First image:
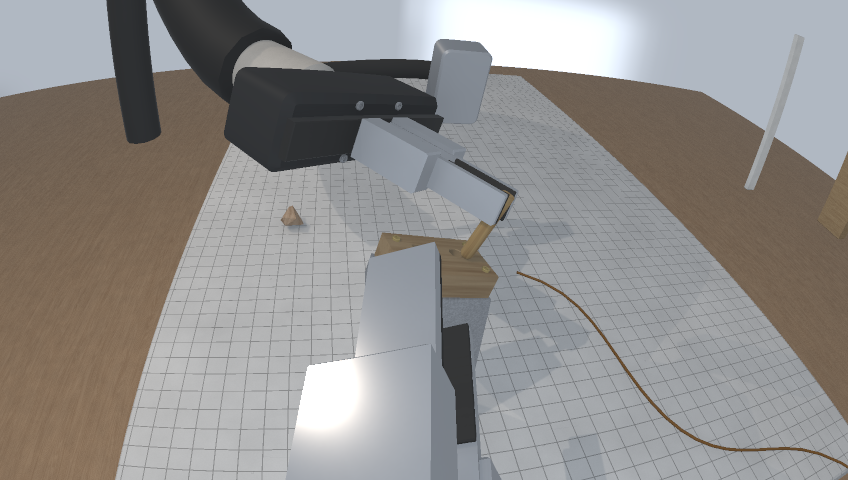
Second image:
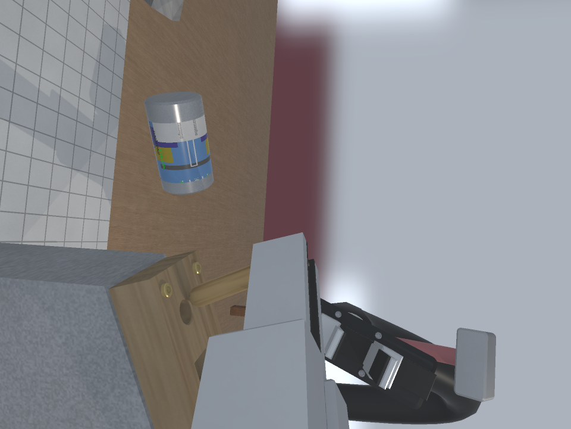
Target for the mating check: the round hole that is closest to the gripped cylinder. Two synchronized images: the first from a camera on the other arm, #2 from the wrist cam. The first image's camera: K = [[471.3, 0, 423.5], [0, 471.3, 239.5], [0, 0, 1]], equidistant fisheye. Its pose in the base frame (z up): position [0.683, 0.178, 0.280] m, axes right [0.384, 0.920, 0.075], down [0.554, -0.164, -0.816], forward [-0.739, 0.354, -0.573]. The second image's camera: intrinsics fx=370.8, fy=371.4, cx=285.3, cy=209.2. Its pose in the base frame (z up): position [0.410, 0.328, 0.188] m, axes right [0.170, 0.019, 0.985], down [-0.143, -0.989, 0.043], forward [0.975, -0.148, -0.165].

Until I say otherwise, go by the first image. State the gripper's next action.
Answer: Swing the gripped cylinder's tail end 10° left, pivoting on its tip. Shift the gripped cylinder 4.4 mm left and 1.4 mm to the far side. Then slide it straight in.
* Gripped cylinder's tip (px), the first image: (464, 257)
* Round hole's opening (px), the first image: (456, 253)
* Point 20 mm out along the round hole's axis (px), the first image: (471, 219)
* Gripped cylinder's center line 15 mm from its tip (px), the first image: (479, 235)
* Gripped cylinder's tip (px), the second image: (190, 299)
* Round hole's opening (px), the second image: (186, 311)
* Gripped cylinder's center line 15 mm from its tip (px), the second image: (231, 283)
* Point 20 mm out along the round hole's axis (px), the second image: (244, 299)
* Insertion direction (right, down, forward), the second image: [-0.95, 0.24, 0.20]
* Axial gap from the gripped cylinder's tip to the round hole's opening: 0.3 mm
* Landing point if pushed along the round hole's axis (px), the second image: (189, 299)
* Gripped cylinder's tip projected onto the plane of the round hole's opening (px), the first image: (463, 257)
